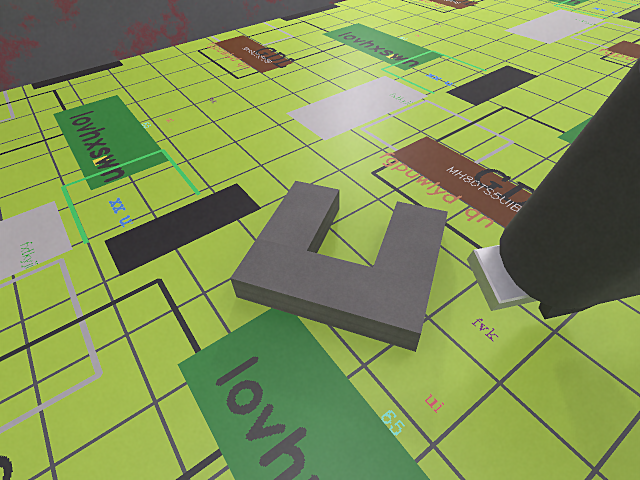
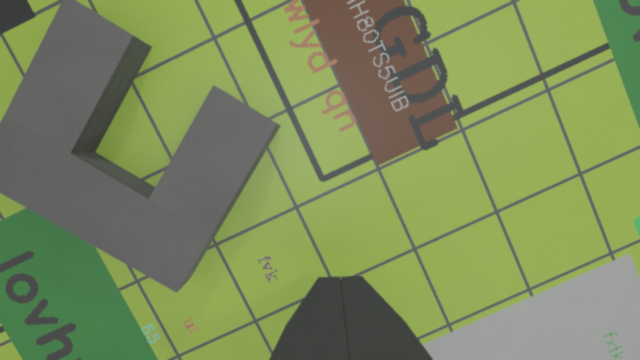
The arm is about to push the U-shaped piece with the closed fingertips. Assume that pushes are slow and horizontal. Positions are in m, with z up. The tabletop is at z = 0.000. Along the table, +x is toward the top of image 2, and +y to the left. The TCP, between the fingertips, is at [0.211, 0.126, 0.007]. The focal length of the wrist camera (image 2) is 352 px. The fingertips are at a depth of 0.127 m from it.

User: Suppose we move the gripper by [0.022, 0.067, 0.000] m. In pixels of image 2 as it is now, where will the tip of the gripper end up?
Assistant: [150, 221]

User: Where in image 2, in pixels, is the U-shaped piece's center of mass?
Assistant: [128, 159]

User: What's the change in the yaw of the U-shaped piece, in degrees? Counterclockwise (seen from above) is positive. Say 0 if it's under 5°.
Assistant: -19
